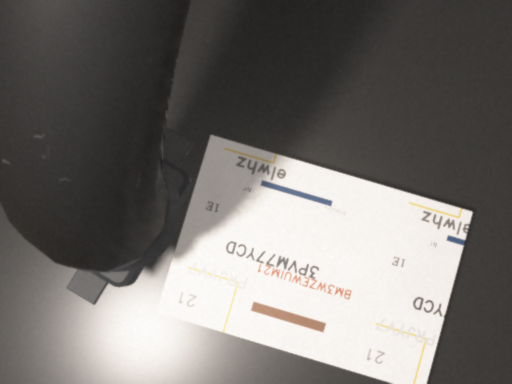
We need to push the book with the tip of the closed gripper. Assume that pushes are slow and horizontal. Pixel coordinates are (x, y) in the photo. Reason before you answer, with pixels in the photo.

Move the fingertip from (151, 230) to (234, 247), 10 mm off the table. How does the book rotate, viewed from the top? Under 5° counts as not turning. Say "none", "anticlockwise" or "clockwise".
Center of mass: (314, 261)
Looking along the push, its line passes 2 mm right of the center of mass.
That leaves almost no lever to turn it.
Answer: none
